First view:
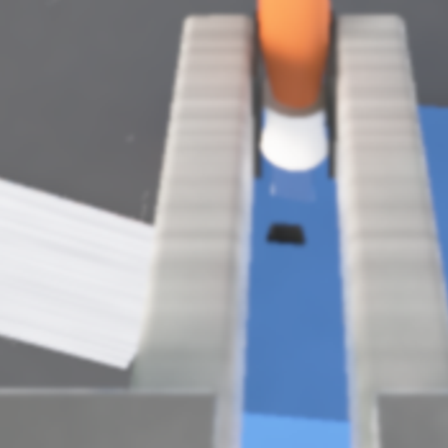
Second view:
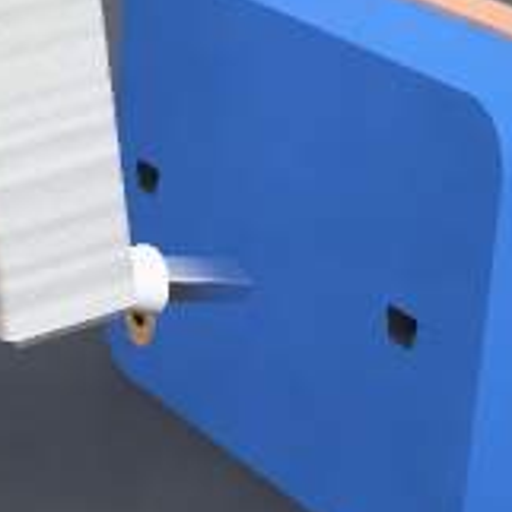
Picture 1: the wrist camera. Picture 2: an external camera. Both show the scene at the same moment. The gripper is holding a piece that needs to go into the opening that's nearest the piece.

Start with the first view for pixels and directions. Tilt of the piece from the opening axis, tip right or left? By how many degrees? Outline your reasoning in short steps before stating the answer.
Tip at (294, 189)
30 mm back along its center line: (294, 69)
If it were straight, that would be at (310, 50)
The difference has a component of 13.9 px left
At about 7.58 px/mm, that's 13.9 / 7.58 = 1.8 mm
Its back end leans asin(1.8 / 30) = 3° that way, so its tip points right
=> 3° right
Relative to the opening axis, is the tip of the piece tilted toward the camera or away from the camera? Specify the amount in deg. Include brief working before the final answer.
If it were straight, the piece would be seen about 37° from end-on
It's seen about 30° from end-on
Its back end leans 37 - 30 = 7° toward the camera, so its tip points away from the camera
=> 7° away
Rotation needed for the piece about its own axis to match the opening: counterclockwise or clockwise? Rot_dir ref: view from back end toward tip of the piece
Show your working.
Across its tip, its midline runs from (275, 185) to (314, 193)
Matched to the opening, that would run from (274, 188) to (315, 190)
So it's rolled about 10° clockwise
=> Counterclockwise
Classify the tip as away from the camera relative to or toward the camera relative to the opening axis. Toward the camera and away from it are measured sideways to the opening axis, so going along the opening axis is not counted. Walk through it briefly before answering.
The first view: tip at (294, 189), opening at (286, 233)
The second view: tip at (238, 281), opening at (401, 328)
Let g be the gap along the axis, d the offset away from the first view's camera, and s the offset to the right in the first view
s ≈ 0.6 mm
In the first view it looks 6.3 mm out along the axis: 0.57 g + 0.82 d = 6.3
In the second view it looks 17.8 mm out along the axis: 0.85 g + 0.21 d + 0.48 s = 17.8
Solving: g = 22.6 mm, d = -8.0 mm
=> Toward
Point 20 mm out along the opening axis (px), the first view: (294, 158)
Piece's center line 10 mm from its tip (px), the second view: (164, 280)
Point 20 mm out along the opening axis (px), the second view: (253, 343)
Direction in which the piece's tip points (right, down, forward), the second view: [0.85, -0.04, 0.53]
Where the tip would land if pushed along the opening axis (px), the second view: (406, 265)
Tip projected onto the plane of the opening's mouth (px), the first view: (285, 275)
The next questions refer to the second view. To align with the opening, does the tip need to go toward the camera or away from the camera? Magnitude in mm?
2.4 mm away
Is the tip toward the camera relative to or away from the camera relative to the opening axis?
Toward
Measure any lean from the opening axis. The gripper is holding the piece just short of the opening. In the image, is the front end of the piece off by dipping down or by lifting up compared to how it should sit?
down
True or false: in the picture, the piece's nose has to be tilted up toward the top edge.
True
